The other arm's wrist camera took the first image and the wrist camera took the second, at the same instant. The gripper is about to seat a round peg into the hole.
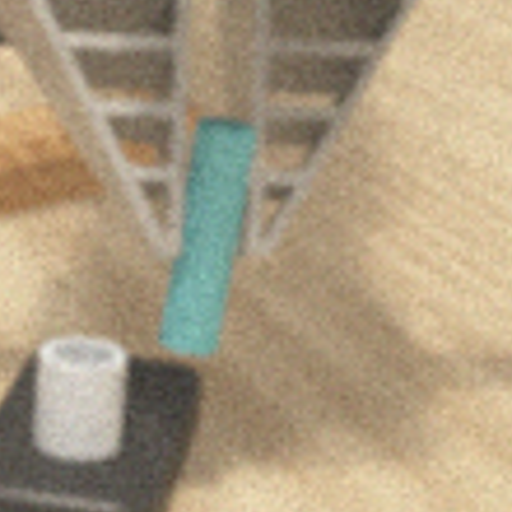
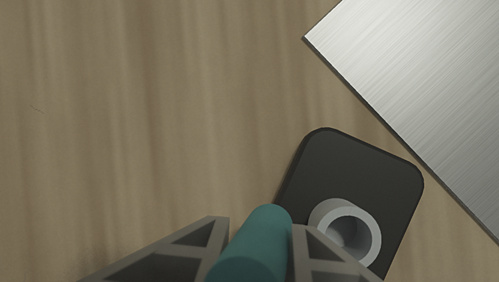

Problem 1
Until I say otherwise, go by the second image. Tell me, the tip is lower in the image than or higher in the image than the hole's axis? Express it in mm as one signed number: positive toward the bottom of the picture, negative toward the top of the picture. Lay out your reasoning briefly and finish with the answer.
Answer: Tip at [269, 226], hole at [348, 239]
Gap along the axis ≈ 2.1 mm
Pushed straight in, it lands at [269, 224]
Its miss has a component of 14.1 px toward the top of the picture
Scale that way ≈ 5.15 px/mm
Offset = 14.1 / 5.15 = 2.7 mm
Final answer: -2.7
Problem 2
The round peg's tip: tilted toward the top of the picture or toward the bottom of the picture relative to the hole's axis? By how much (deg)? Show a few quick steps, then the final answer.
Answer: Tip at [269, 226]
20 mm back along its center line: [256, 258]
If it were straight, that would be at [270, 252]
The difference has a component of 6.7 px toward the bottom of the picture
At about 7.08 px/mm, that's 6.7 / 7.08 = 0.9 mm
Its rear end leans asin(0.9 / 20) = 3° that way, so its tip points toward the top of the picture
Final answer: 3° up
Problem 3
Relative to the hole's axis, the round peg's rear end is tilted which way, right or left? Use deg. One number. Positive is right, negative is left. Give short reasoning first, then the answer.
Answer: Tip at [269, 226]
20 mm back along its center line: [256, 258]
If it were straight, that would be at [270, 252]
The difference has a component of 14.1 px left
At about 7.06 px/mm, that's 14.1 / 7.06 = 2.0 mm
Its rear end leans asin(2.0 / 20) = 6° that way, so its tip points right
Final answer: -6
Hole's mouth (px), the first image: [82, 353]
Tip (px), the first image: [187, 345]
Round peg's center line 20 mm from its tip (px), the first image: [211, 214]
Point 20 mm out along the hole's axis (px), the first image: [92, 224]
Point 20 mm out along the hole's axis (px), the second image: [375, 268]
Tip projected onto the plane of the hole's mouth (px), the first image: [186, 358]
